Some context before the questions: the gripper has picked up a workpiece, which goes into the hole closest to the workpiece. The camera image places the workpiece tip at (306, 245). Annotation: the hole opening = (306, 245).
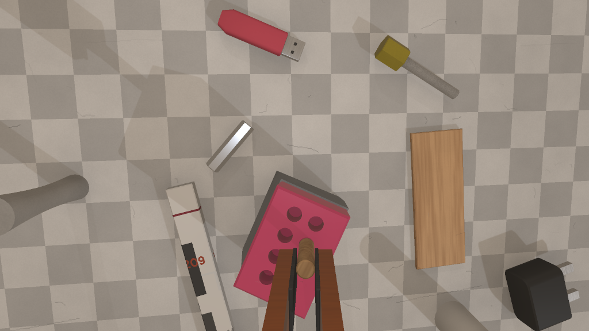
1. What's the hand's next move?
It's lined up and straight, so push it straight in.

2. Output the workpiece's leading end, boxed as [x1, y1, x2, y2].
[300, 239, 313, 251]

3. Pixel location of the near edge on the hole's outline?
(307, 237)

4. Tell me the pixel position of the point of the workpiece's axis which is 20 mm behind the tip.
(306, 257)

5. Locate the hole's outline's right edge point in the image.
(314, 246)

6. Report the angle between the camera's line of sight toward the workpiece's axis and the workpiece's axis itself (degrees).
14.8

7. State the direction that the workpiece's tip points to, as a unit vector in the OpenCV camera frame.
[0.05, -0.03, 1.00]

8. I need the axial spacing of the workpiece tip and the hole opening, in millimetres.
0.2

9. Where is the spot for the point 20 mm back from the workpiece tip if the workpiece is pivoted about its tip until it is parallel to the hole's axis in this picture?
(305, 257)

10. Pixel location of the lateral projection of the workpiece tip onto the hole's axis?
(306, 245)

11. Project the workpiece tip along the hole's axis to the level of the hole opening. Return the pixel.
(306, 245)

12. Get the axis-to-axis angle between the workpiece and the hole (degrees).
1.1
